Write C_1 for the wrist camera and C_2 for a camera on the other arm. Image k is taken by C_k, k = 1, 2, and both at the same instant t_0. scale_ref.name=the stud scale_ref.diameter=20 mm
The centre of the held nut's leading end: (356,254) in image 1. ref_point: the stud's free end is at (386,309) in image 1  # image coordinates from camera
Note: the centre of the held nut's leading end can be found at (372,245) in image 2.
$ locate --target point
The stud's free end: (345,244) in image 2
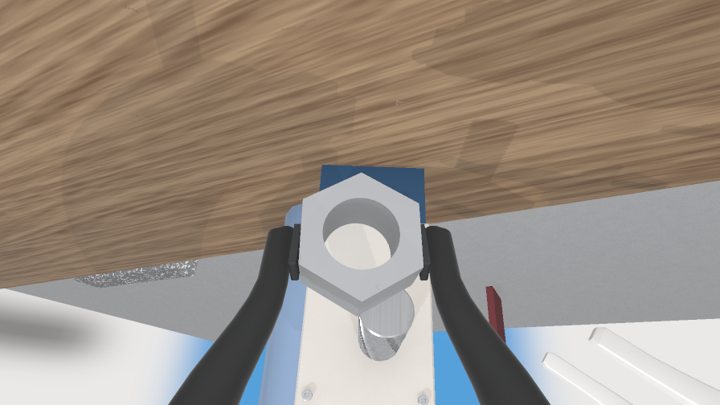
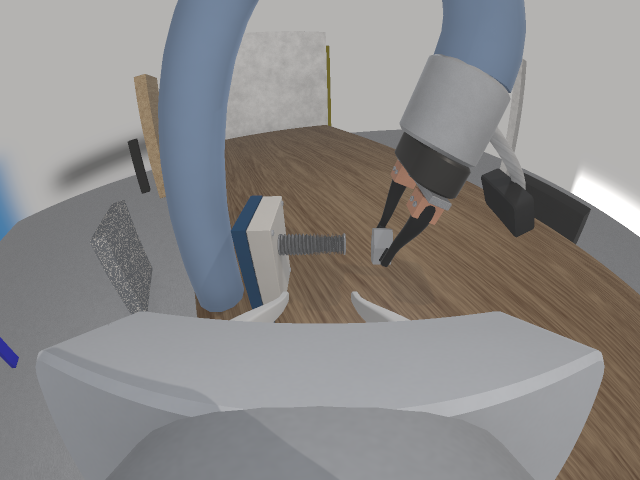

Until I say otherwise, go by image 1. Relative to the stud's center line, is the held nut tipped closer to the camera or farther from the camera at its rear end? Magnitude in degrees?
0°
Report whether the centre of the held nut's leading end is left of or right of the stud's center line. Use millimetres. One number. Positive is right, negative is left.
-11.2
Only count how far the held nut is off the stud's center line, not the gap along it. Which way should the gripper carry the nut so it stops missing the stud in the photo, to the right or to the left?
It should carry it to the right.
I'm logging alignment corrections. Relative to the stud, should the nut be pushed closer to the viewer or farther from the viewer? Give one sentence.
It should be pushed closer to the viewer.
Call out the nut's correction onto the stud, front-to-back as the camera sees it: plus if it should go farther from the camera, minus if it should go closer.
-8.8 mm
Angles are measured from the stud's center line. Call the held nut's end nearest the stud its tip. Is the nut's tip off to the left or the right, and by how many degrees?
The left, 5°
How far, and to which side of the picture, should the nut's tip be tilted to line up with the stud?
5° to the right
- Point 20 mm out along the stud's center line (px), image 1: (390,293)
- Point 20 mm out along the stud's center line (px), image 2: (367,243)
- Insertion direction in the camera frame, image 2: [-1.00, 0.01, 0.04]
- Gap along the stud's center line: 26.5 mm
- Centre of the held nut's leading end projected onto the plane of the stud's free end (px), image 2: (344,245)
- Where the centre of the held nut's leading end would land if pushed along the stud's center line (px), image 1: (357,281)
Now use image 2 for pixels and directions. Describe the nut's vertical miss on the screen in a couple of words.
Too far down
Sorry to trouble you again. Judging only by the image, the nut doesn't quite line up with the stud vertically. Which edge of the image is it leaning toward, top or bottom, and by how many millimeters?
Bottom, 1.6 mm
